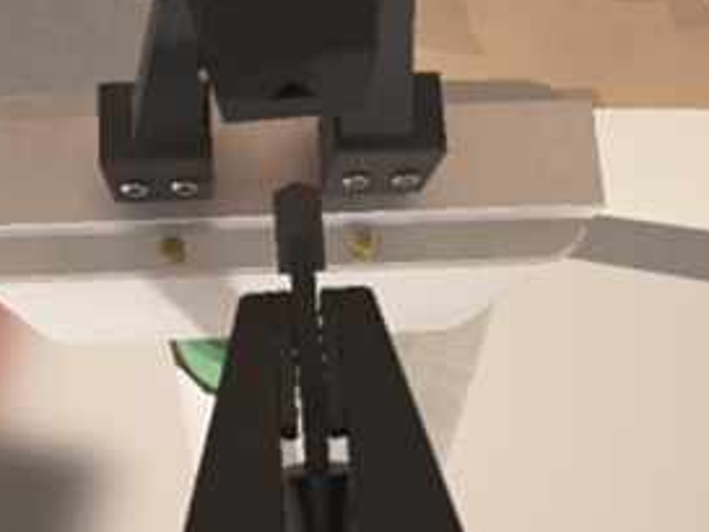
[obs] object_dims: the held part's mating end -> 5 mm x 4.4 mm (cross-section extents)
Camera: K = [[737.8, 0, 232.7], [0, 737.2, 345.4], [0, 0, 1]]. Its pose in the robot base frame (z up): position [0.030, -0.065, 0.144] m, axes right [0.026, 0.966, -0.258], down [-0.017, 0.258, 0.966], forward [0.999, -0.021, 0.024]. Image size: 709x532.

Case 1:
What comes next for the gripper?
Move the held part 1.5 mm away from the camera. Then slide it straight in.

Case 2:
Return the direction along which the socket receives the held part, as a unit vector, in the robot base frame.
[0.04, -0.31, -0.95]

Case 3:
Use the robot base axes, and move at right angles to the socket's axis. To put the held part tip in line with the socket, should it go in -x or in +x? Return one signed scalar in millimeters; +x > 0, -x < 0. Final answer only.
1.5

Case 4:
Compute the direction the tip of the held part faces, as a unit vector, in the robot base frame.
[0.05, -0.33, -0.94]

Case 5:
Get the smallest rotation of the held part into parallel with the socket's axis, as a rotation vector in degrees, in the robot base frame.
[1, 1, 0]

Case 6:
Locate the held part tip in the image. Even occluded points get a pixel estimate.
[295, 187]

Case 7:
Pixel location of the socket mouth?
[291, 92]

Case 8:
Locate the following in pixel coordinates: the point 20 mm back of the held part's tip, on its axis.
[311, 381]

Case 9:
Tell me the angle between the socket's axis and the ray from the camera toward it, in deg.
70

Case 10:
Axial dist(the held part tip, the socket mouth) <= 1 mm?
no

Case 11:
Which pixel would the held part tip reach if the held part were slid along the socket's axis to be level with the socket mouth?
[290, 87]

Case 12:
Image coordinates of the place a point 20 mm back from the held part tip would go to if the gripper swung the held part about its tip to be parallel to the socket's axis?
[306, 381]
